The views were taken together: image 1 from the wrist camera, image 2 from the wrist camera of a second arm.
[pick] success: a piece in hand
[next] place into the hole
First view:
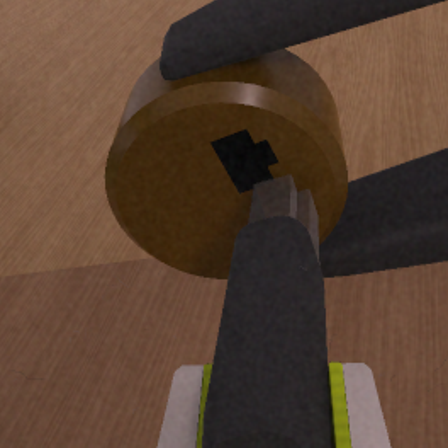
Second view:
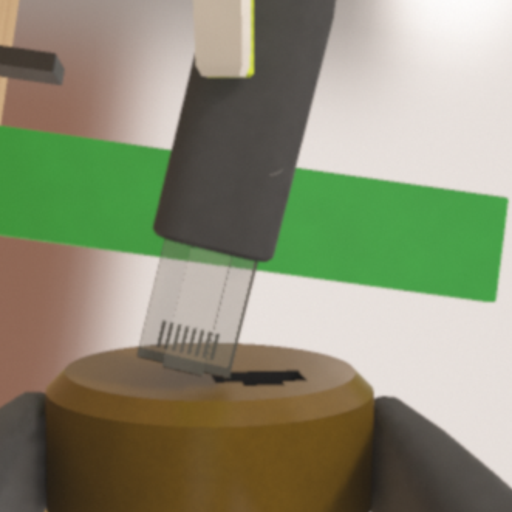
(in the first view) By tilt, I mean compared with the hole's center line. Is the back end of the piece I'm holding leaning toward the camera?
Yes.
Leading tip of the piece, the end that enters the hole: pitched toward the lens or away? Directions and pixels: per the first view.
Away
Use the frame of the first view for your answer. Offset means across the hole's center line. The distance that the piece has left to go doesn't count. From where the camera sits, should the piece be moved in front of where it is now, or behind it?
in front
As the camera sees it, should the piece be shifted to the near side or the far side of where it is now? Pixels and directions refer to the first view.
the near side
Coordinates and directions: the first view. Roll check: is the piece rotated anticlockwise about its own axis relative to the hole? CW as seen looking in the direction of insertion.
no
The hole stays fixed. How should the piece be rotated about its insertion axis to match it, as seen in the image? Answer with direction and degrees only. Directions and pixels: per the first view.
counterclockwise 7 degrees
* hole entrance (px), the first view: [242, 161]
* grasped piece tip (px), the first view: [282, 209]
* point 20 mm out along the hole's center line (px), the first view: [237, 255]
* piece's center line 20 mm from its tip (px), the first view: [278, 284]
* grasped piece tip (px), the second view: [183, 362]
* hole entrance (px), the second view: [257, 376]
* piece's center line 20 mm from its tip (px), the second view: [221, 206]
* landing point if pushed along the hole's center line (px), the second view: [183, 383]
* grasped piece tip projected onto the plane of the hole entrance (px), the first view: [282, 198]
